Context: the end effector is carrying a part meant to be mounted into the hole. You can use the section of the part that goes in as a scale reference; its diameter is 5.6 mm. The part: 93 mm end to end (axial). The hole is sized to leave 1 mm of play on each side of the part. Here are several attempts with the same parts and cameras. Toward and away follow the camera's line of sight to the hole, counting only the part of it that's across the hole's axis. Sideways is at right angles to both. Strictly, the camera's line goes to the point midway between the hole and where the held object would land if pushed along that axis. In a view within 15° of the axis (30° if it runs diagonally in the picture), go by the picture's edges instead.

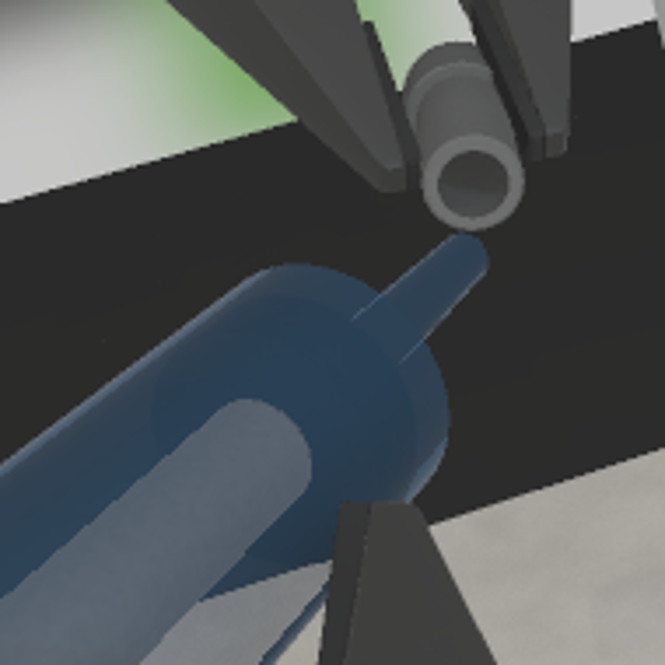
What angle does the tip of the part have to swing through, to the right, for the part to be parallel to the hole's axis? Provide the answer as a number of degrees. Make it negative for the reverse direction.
-28

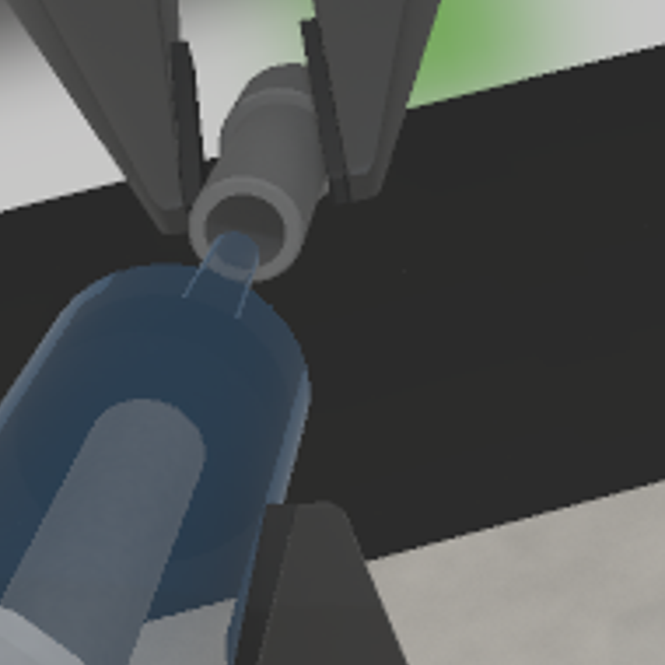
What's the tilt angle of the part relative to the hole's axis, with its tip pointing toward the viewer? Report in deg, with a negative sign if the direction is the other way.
0
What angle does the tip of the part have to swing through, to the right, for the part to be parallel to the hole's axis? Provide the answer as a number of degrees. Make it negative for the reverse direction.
0
